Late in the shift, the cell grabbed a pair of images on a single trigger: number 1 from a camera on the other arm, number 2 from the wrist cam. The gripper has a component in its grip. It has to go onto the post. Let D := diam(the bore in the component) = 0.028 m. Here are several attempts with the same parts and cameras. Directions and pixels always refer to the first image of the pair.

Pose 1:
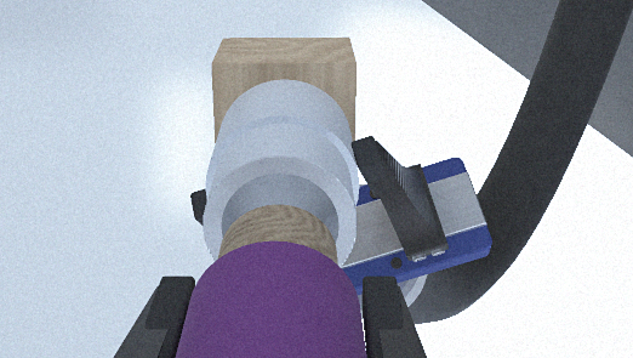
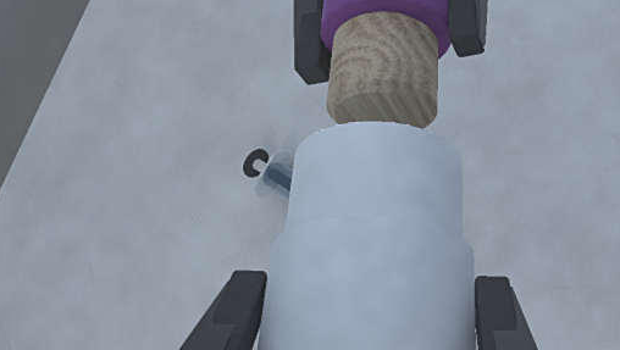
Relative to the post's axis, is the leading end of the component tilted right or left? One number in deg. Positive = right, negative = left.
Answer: 0
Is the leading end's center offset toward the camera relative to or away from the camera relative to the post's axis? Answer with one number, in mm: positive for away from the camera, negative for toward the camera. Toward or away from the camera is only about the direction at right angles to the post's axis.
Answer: 0.0
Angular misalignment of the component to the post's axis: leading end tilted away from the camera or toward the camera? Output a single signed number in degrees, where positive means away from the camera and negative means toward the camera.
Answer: 0
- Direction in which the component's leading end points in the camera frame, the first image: [0.02, 0.29, -0.96]
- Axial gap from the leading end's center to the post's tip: 11.5 mm

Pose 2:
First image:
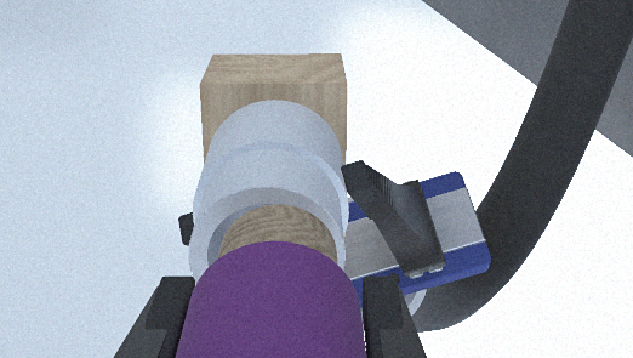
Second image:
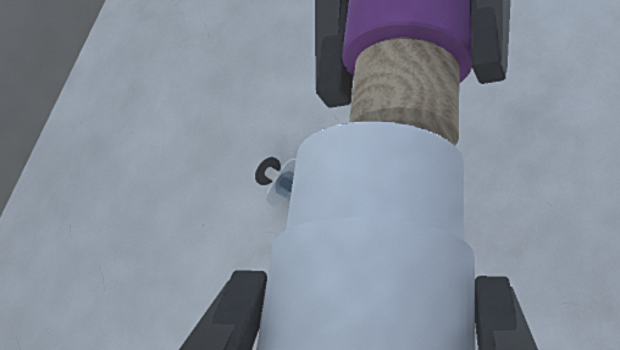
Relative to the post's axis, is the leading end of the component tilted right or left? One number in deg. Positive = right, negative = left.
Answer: 0
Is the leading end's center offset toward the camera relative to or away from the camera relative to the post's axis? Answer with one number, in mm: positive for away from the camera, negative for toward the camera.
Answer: +5.6
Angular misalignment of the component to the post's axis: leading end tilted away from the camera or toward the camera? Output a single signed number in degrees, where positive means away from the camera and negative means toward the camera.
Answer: +1
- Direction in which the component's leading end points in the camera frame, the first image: [0.02, 0.30, -0.95]
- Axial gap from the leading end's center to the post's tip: 6.9 mm

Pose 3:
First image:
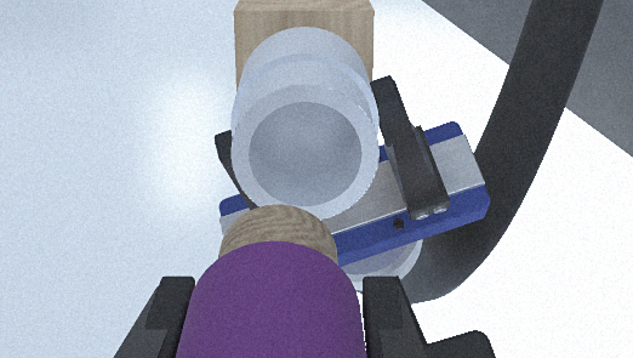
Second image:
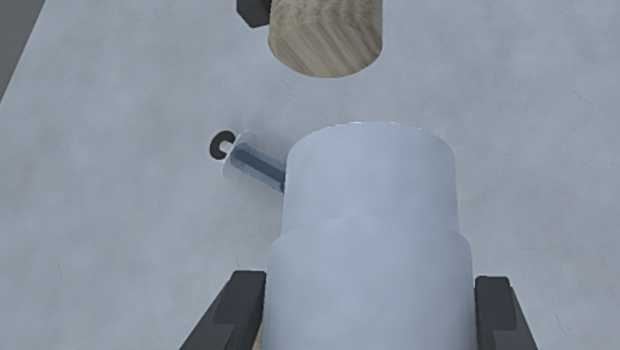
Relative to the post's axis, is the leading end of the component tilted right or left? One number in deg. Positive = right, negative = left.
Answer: 0
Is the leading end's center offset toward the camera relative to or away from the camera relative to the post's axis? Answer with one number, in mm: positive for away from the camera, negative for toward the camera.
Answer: -14.0
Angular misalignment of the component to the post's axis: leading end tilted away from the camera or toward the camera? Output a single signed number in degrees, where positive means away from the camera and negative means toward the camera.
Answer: 0
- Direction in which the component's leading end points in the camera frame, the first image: [0.02, 0.29, -0.96]
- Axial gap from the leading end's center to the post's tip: 22.4 mm

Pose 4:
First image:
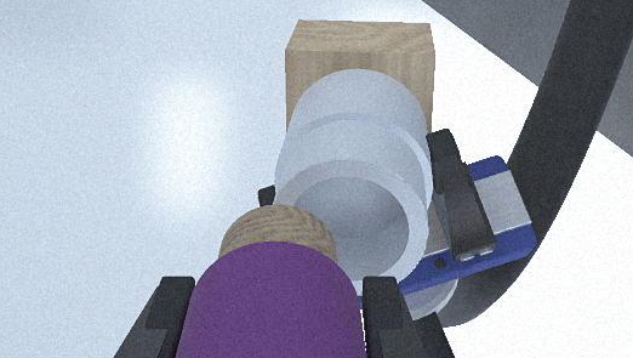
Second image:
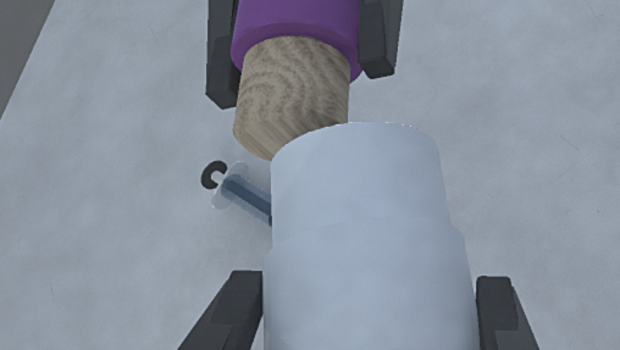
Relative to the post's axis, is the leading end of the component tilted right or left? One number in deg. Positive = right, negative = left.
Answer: -7
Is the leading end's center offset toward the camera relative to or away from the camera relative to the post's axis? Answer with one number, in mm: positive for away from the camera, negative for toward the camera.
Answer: -1.5
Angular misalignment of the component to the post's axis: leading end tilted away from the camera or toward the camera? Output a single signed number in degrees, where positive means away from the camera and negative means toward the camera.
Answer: +3
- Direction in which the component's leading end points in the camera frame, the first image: [-0.10, 0.35, -0.93]
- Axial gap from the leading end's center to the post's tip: 6.3 mm

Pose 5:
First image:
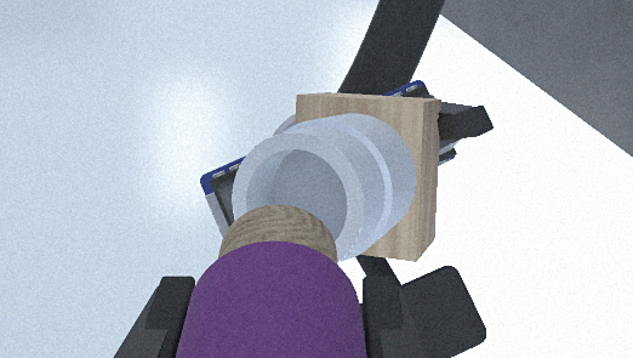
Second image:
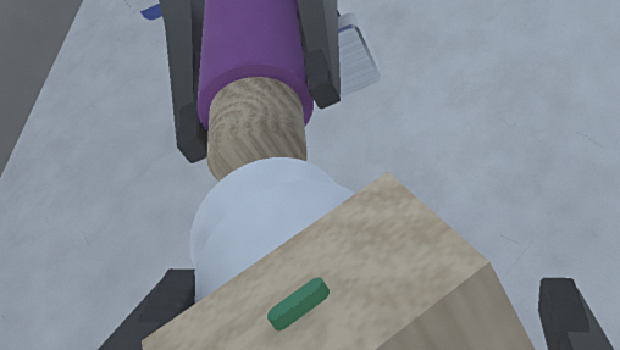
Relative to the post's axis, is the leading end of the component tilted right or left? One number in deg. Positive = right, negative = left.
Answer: -22
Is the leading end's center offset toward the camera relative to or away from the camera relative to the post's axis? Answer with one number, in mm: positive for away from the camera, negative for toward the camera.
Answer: +0.8
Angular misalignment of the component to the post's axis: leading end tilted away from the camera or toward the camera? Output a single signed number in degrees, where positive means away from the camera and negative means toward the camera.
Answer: -16
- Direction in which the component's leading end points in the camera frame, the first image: [-0.34, 0.00, -0.94]
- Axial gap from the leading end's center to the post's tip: 25.6 mm

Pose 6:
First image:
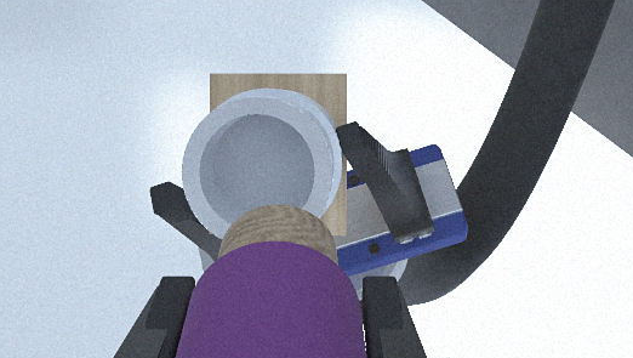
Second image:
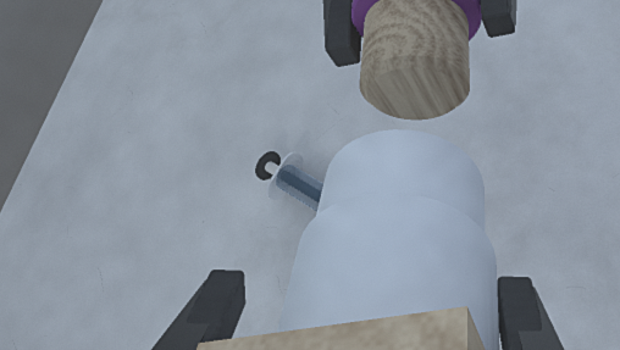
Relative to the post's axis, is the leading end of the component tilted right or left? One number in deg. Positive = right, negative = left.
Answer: -5
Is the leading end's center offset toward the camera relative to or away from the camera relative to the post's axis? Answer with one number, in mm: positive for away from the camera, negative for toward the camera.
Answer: -10.8
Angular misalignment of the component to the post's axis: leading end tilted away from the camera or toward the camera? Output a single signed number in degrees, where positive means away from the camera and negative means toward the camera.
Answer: -18
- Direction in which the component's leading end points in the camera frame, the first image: [-0.04, -0.03, -1.00]
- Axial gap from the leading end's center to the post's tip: 17.7 mm
